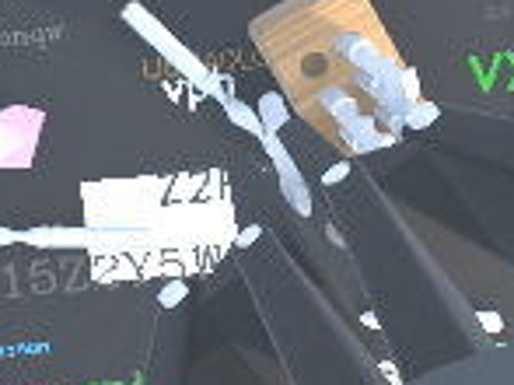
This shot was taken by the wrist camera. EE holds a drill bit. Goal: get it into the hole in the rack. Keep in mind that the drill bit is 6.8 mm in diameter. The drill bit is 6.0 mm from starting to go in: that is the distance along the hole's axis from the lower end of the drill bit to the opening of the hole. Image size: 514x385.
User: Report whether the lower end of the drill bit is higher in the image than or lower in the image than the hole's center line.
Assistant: lower
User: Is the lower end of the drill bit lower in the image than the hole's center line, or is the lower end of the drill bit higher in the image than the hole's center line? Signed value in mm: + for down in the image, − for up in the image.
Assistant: 10.0
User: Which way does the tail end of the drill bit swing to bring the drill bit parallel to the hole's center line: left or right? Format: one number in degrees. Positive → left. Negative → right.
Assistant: -4
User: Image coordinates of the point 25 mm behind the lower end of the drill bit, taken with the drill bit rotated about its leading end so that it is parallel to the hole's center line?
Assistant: (285, 125)
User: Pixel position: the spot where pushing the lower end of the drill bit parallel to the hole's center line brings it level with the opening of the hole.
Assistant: (267, 99)
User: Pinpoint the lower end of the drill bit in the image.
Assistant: (270, 103)
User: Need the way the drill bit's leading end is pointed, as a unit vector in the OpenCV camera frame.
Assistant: [0.13, -0.25, 0.96]
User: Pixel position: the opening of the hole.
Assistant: (314, 65)
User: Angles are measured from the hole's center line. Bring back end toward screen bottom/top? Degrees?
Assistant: Toward screen top, 2°
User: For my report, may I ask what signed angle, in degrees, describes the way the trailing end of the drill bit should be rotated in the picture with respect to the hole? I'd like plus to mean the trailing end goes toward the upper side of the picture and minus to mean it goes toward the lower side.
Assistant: +2°
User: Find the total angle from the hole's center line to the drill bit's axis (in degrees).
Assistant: 4
